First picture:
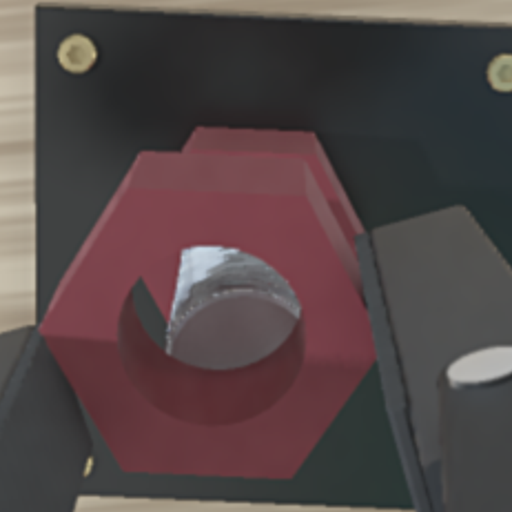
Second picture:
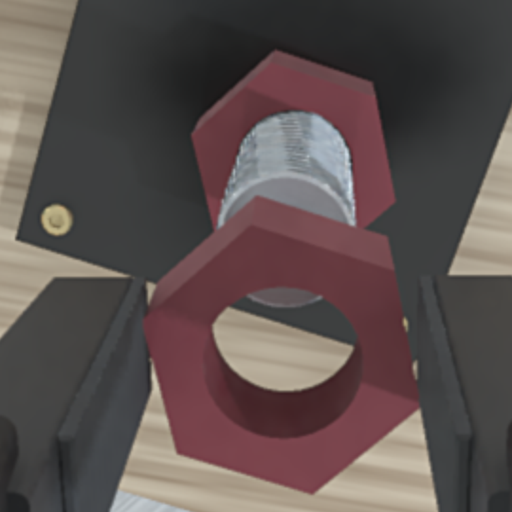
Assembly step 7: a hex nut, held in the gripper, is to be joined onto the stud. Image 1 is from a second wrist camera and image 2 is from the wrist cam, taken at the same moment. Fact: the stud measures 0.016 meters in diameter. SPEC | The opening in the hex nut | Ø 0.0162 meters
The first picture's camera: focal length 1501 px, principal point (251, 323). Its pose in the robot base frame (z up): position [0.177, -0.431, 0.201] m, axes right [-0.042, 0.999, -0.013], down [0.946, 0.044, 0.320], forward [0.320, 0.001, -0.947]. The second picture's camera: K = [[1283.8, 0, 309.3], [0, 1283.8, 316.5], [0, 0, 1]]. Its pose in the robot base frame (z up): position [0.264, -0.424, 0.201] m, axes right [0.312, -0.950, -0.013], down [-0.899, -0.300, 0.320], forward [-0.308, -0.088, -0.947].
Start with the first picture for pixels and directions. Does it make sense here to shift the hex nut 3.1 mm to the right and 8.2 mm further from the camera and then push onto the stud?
Yes. It's already straight, so go ahead.
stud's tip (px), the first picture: (243, 368)
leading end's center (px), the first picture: (218, 288)
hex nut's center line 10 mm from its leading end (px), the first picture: (213, 324)
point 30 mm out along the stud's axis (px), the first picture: (237, 503)
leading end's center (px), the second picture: (285, 322)
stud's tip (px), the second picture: (285, 242)
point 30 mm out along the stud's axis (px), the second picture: (275, 333)
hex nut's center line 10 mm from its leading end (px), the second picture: (283, 352)
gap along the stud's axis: 1.4 mm
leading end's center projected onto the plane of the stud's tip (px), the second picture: (286, 318)
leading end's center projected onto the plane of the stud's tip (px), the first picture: (218, 283)
